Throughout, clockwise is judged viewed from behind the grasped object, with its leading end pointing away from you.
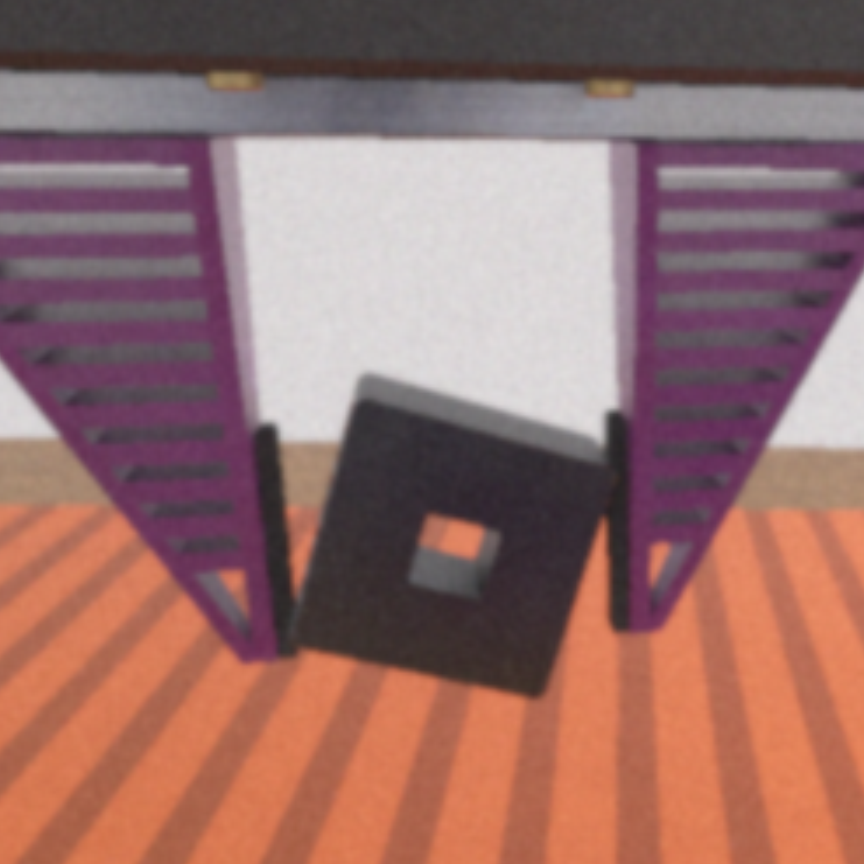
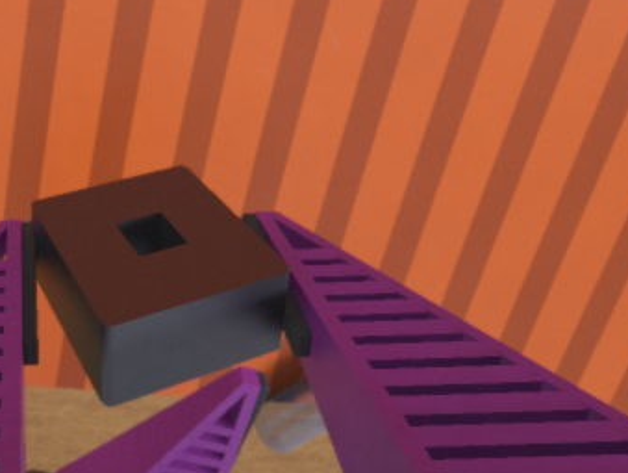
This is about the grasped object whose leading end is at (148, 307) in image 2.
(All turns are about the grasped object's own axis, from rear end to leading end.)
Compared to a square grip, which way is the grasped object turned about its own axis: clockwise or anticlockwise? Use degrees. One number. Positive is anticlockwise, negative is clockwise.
18.9

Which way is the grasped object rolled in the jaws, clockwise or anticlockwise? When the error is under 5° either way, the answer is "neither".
Anticlockwise
